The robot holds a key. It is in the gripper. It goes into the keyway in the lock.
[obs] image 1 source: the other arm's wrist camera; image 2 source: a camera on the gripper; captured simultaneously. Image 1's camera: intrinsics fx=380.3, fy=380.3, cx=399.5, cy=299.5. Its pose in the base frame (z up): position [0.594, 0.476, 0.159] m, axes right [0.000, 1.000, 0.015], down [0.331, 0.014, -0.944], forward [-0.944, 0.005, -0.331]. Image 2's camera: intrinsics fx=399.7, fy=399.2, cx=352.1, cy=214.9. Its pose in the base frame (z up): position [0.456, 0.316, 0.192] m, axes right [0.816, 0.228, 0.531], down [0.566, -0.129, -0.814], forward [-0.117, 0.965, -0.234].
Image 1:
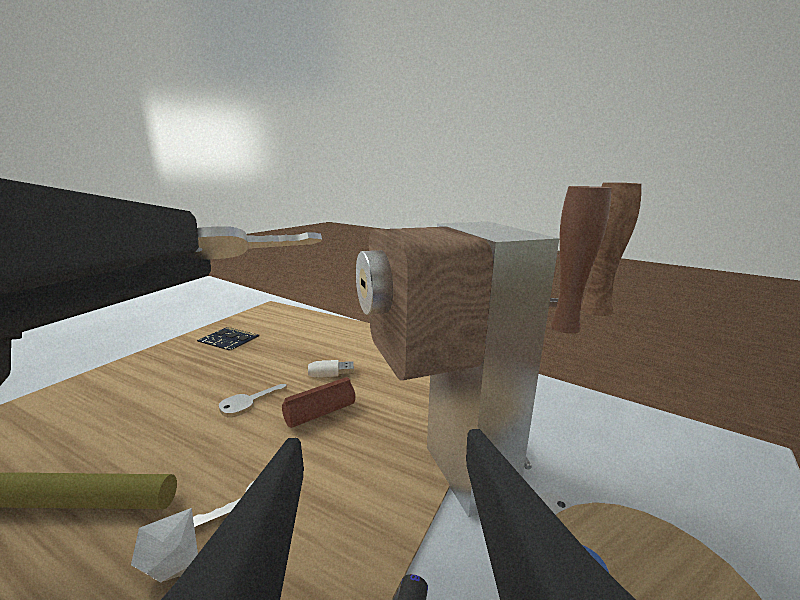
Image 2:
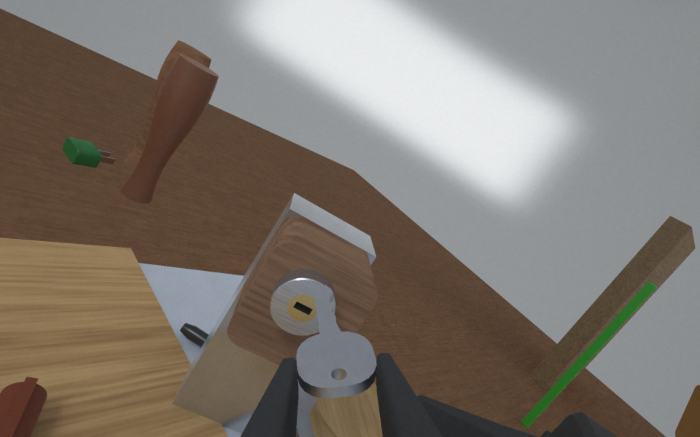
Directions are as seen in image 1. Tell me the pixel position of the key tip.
x=320, y=237
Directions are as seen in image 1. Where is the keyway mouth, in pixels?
x=363, y=283
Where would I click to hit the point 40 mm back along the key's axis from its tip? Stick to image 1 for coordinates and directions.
x=207, y=244
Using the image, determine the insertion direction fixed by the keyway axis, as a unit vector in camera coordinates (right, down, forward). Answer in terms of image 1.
[0.94, -0.10, 0.33]
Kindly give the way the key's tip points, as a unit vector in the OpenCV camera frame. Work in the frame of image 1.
[0.90, -0.13, 0.43]
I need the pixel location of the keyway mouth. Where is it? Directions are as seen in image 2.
x=302, y=308
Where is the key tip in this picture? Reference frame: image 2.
x=322, y=288
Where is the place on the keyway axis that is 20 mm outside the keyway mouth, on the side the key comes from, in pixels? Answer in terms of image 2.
x=300, y=338
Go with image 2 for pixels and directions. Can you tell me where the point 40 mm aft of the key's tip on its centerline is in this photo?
x=337, y=369
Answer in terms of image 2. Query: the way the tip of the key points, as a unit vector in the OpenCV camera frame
[-0.16, -0.36, 0.92]
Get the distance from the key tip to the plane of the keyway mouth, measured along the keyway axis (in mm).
16.1 mm
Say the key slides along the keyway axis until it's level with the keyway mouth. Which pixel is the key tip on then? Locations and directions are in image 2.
x=323, y=268
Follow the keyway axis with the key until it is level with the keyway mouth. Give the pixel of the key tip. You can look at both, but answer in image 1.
x=361, y=235
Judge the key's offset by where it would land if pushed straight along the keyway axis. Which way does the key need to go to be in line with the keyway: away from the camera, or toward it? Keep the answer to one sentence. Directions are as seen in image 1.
It needs to go away from the camera.
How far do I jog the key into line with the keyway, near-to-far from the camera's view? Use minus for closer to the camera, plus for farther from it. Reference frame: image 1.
+2.5 mm
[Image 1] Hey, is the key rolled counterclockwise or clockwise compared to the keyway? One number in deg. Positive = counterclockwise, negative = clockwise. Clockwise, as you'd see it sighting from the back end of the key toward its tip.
+33
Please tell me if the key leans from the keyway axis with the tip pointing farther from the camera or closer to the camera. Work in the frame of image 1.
Farther
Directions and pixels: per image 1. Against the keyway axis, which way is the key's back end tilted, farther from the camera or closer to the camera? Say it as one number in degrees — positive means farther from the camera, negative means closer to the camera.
-6
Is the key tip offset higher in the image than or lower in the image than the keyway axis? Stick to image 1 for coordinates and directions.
Higher
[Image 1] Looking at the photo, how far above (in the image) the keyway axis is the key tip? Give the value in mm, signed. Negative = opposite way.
+19.5
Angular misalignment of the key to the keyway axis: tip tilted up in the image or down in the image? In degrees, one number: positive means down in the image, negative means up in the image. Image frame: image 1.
-1
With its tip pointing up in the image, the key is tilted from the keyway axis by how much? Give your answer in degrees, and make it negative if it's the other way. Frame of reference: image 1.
+1
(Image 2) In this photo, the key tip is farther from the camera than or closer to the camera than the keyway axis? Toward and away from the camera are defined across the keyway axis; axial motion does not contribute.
Closer
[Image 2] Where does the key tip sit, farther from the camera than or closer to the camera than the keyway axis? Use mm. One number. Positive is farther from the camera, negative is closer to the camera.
-18.3
